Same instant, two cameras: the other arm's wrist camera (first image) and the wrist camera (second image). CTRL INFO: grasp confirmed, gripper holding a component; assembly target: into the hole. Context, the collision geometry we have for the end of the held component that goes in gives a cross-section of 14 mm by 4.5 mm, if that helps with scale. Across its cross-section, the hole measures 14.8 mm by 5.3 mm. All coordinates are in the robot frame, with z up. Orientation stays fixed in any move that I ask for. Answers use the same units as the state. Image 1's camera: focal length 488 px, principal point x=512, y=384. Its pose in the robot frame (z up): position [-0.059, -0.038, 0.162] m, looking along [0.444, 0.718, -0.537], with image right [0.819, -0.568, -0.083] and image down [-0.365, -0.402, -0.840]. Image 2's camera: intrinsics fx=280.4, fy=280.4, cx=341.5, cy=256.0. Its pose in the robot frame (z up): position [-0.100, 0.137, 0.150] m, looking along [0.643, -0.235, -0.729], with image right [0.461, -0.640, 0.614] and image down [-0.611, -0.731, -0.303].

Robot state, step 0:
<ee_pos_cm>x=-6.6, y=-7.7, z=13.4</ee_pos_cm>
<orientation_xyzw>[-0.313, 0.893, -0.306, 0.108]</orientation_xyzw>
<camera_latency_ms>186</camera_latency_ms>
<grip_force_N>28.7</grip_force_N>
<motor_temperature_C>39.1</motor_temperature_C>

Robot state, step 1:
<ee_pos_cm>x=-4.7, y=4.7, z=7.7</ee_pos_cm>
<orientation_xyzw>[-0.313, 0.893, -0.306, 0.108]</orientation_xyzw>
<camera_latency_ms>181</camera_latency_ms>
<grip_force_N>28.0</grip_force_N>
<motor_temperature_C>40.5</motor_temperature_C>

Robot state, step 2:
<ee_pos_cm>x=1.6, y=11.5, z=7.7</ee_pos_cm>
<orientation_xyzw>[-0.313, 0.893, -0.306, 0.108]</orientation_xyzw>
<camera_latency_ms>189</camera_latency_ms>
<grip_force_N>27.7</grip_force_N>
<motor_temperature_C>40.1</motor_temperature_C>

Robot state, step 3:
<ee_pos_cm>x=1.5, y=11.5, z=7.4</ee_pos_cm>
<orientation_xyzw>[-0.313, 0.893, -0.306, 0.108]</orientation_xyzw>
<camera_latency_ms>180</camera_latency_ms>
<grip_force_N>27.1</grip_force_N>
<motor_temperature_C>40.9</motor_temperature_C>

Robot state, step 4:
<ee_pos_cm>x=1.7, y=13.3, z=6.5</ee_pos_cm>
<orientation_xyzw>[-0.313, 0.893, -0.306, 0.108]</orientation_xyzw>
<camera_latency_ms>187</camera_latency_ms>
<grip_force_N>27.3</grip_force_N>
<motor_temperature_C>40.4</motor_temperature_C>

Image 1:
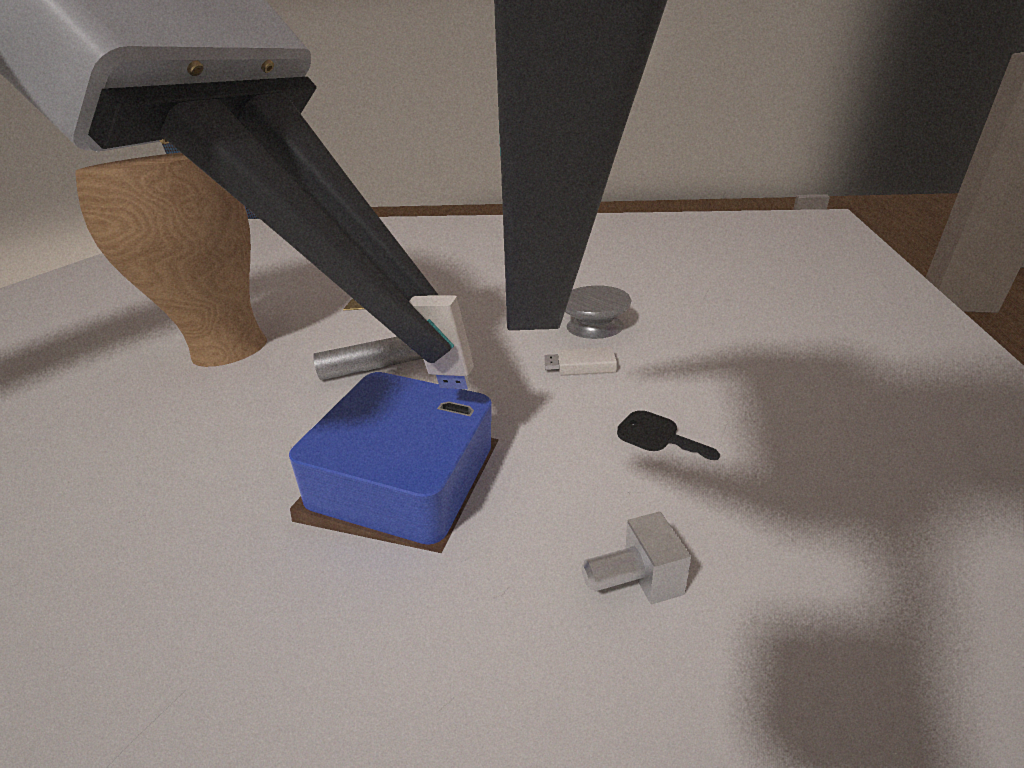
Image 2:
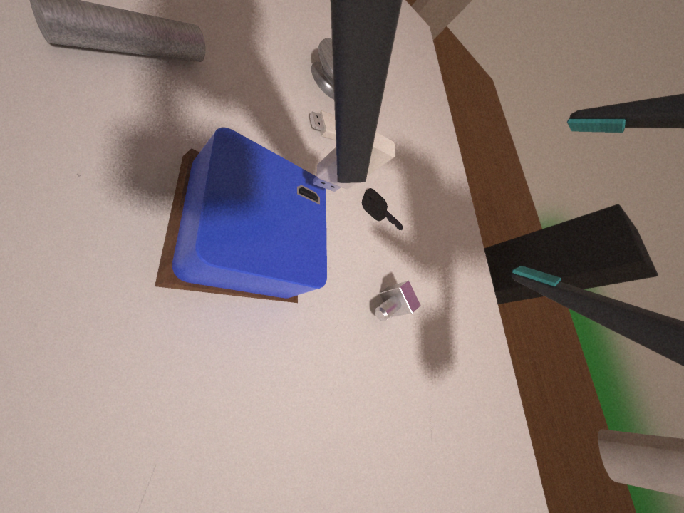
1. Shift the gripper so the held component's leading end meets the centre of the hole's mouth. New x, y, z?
x=1.6, y=13.4, z=5.2
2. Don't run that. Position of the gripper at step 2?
x=1.6, y=11.5, z=7.7
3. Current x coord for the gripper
1.7
